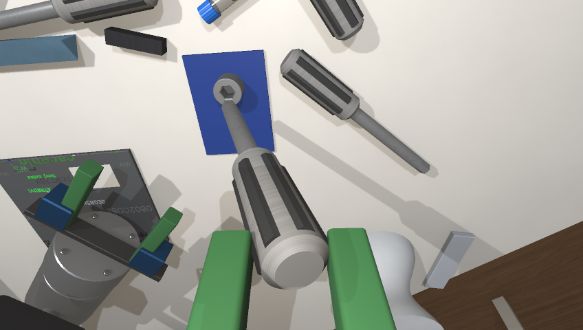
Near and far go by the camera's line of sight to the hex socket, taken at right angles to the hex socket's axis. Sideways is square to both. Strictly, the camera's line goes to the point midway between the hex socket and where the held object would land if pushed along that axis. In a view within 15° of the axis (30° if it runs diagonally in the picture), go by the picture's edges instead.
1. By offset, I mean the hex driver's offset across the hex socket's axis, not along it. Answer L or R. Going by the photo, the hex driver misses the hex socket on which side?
R

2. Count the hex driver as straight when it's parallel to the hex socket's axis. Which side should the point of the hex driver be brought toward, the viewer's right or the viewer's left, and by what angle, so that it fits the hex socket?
The viewer's right, 13.6°

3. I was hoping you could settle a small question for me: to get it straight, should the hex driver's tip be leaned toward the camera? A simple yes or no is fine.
Yes

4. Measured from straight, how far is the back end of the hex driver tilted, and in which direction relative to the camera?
12.8°, toward the camera
